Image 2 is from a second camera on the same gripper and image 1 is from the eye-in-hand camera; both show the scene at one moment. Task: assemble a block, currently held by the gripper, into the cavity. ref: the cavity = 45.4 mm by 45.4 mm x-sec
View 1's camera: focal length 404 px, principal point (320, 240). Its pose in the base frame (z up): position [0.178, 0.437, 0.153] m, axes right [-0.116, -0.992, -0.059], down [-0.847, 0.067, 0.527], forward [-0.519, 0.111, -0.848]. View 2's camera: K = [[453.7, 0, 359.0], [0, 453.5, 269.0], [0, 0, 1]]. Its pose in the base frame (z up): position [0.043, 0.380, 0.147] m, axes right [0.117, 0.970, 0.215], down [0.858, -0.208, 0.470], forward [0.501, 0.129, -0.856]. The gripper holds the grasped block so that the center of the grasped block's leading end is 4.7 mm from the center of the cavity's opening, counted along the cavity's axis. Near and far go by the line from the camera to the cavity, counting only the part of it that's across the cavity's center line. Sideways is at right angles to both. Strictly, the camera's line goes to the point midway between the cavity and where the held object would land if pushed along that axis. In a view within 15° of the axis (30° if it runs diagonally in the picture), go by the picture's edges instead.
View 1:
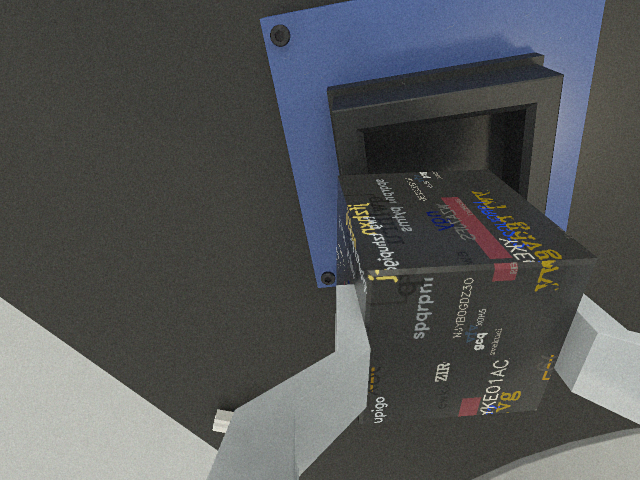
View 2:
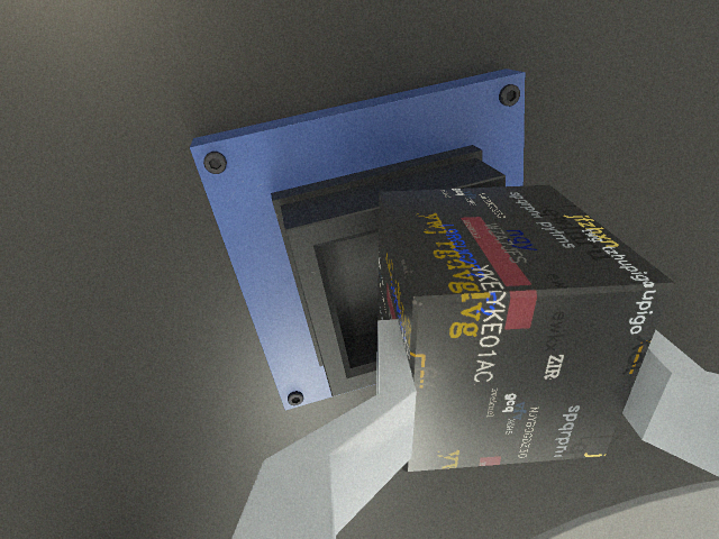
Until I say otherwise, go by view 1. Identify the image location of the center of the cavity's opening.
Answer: (444, 195)

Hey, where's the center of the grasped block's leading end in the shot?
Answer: (405, 237)

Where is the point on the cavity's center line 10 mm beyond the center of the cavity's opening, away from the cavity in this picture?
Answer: (451, 210)

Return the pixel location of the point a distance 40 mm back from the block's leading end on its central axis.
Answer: (450, 322)

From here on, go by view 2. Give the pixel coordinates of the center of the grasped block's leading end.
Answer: (456, 262)

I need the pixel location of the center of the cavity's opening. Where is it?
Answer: (411, 296)

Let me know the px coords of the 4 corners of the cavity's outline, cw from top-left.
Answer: (322, 249), (479, 209), (484, 334), (351, 372)

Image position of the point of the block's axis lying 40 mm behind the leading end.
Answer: (507, 357)

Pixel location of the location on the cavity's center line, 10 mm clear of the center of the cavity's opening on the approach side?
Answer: (422, 315)

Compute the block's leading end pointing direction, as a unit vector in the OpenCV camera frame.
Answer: [-0.08, -0.50, 0.86]

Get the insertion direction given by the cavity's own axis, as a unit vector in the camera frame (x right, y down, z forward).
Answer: [-0.21, -0.47, 0.86]

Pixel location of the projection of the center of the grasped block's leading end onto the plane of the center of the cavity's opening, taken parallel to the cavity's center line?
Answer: (449, 254)

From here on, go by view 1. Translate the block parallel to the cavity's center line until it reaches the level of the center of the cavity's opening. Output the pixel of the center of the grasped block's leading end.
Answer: (404, 230)

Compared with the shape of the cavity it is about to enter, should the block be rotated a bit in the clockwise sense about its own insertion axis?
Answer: No

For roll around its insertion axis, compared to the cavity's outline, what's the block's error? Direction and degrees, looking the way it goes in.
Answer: Clockwise 9°

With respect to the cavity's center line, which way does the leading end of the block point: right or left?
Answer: left

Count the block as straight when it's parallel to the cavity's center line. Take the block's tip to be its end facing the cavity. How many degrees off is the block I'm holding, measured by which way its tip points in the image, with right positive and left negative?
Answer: -8°

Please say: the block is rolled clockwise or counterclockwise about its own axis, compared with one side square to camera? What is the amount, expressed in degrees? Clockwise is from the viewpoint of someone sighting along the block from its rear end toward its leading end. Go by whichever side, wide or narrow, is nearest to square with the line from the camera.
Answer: clockwise, 29 degrees

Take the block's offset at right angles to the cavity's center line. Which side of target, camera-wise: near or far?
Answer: Far.

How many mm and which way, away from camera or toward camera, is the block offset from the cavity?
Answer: 7.3 mm away from the camera.
